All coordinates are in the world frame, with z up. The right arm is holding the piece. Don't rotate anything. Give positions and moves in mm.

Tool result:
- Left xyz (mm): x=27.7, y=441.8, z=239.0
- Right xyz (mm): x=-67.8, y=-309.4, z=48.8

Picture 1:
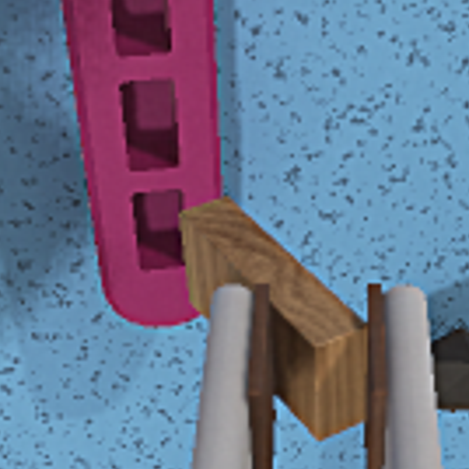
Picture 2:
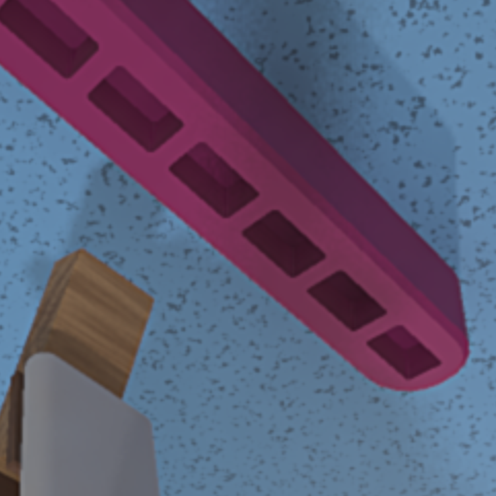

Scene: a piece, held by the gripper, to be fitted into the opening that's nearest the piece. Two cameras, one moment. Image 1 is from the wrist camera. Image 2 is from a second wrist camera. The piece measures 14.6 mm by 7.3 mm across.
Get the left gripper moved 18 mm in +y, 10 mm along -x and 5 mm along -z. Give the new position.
x=17.7, y=459.8, z=234.0
